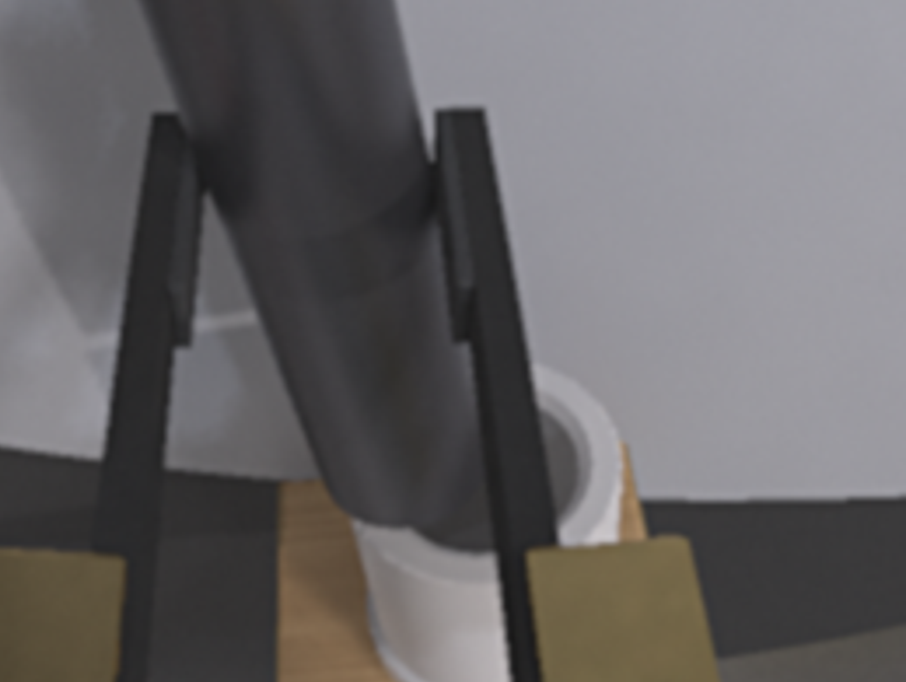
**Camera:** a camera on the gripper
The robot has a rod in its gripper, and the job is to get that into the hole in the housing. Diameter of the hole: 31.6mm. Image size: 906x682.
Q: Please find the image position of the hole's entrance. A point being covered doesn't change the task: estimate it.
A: [481, 463]
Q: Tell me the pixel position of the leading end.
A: [405, 456]
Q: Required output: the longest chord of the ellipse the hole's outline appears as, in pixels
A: 195
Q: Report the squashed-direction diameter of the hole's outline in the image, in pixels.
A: 158
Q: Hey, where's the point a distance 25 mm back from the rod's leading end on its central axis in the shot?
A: [376, 361]
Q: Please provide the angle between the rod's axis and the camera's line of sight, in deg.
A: 35
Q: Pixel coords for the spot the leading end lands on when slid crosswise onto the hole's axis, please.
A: [480, 448]
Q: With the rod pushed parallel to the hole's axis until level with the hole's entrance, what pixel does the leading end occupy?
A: [408, 471]
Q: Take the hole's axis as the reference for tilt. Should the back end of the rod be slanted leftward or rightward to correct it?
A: It should be slanted rightward.
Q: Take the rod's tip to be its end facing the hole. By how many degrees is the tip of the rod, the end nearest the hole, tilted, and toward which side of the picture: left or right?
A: 4° to the right
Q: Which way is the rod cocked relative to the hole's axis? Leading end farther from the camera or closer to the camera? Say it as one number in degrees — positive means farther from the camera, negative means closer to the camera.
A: 0
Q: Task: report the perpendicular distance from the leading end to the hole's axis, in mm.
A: 12
